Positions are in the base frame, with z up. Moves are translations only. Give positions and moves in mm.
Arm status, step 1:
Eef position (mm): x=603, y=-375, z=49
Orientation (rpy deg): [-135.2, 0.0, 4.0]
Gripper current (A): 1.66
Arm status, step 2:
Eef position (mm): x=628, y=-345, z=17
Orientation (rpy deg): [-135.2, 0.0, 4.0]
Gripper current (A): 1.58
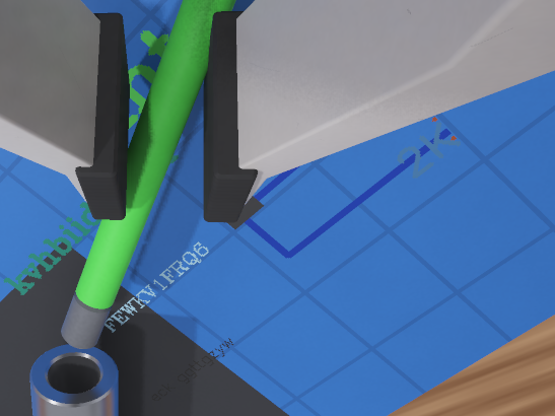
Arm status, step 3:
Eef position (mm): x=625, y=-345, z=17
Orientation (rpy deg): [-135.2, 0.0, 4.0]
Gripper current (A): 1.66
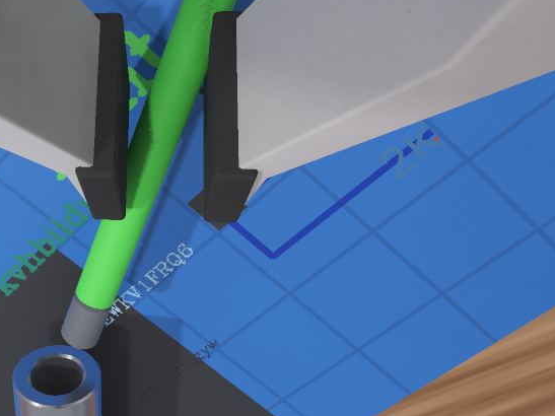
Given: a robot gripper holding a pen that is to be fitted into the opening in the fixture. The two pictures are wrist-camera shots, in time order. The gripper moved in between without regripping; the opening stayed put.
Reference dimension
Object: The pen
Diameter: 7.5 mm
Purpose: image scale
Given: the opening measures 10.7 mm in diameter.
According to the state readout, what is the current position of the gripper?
x=625, y=-345, z=17
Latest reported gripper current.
1.66 A
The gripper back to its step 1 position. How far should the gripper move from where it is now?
x=-22, y=-30, z=32
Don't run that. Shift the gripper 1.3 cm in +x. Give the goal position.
x=638, y=-345, z=17
